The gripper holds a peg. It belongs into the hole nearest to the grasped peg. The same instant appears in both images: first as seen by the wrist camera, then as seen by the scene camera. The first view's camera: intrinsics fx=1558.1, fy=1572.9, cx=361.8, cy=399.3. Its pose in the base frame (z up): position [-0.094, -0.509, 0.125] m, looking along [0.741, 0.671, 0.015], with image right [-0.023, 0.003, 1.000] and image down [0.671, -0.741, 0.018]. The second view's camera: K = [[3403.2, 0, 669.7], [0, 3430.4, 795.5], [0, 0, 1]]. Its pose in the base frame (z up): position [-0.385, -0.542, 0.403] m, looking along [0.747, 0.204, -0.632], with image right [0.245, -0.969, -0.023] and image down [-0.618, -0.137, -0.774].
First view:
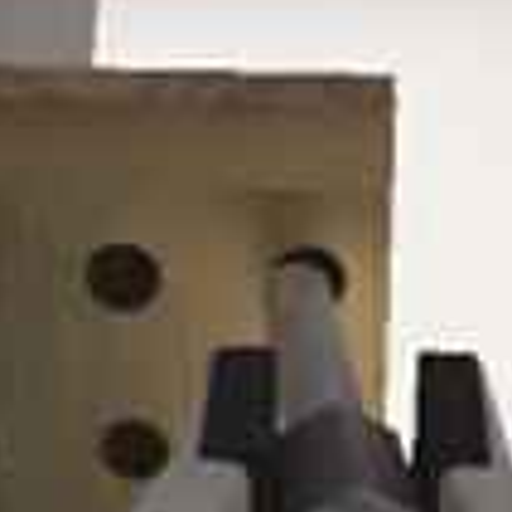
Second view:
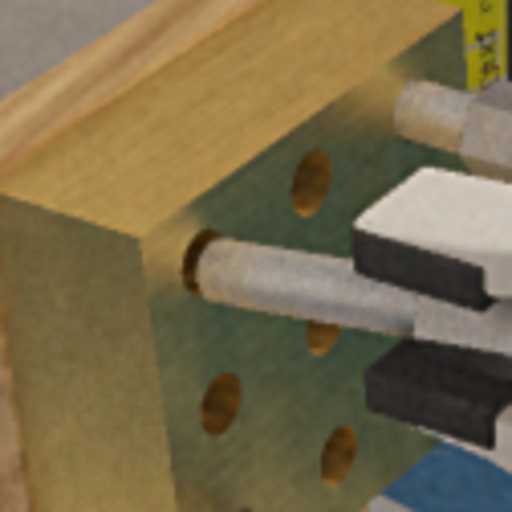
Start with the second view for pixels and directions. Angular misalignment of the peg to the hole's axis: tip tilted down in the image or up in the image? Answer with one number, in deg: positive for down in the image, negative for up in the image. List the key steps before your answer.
Tip at (213, 269)
50 mm back along its center line: (459, 312)
If it were straight, that would be at (465, 350)
The difference has a component of 34.2 px up in the image
At about 6.47 px/mm, that's 34.2 / 6.47 = 5.3 mm
Its rear end leans asin(5.3 / 50) = 6° that way, so its tip points down in the image
Answer: +6
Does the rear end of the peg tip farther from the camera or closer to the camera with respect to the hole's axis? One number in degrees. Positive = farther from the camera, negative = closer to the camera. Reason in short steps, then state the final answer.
If it were straight, the peg would be seen about 55° from end-on
It's seen about 50° from end-on
Its rear end leans 55 - 50 = 5° closer to the camera, so its tip points farther from the camera
Answer: -5
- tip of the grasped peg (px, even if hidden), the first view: (295, 291)
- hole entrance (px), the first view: (308, 281)
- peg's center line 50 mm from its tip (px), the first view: (338, 477)
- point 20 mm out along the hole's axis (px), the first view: (305, 346)
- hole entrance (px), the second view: (203, 261)
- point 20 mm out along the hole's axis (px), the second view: (301, 293)
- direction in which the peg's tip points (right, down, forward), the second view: [-0.84, -0.21, 0.50]
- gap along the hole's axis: 0.7 mm
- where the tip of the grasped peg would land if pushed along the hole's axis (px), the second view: (209, 268)
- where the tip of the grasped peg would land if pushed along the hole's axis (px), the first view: (295, 289)
